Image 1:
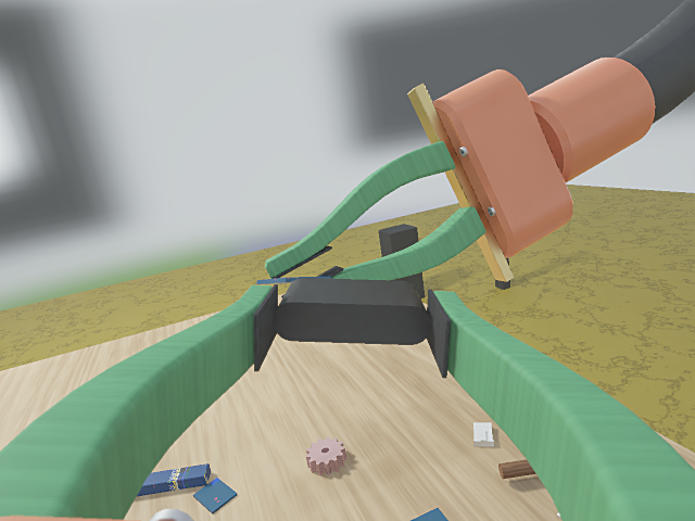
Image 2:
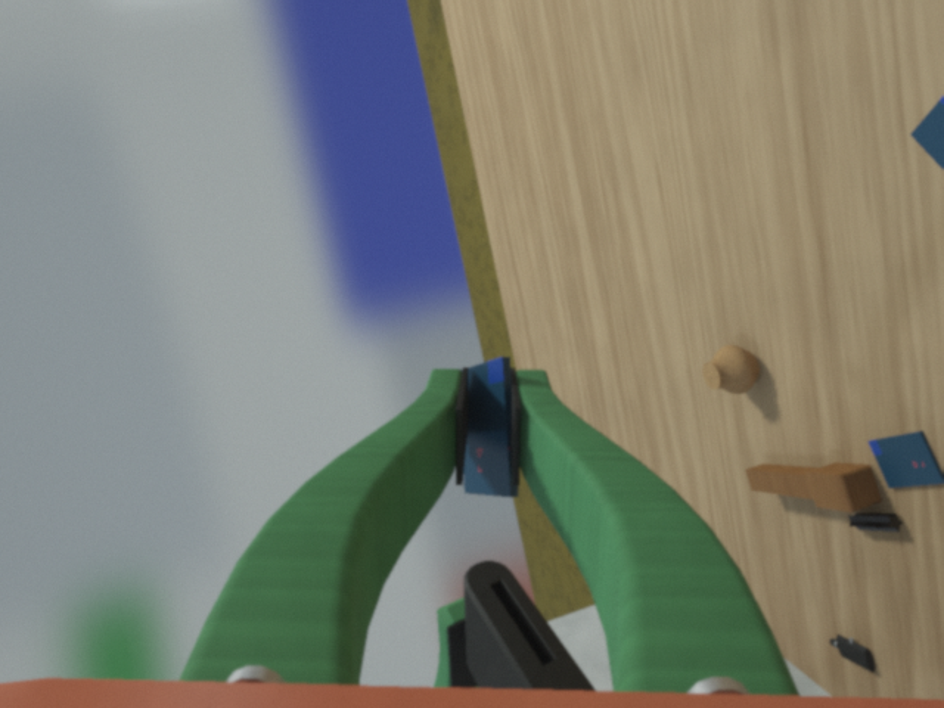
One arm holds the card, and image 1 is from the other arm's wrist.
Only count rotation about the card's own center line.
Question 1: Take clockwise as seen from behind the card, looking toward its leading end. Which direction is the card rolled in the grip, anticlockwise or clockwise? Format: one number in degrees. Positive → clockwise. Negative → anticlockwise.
-28
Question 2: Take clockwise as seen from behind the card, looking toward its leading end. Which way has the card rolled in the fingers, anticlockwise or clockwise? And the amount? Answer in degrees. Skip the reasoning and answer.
28° anticlockwise
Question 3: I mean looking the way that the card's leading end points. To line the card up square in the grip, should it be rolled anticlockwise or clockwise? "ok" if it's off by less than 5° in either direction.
Clockwise
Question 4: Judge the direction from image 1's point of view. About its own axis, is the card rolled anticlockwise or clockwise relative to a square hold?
Clockwise
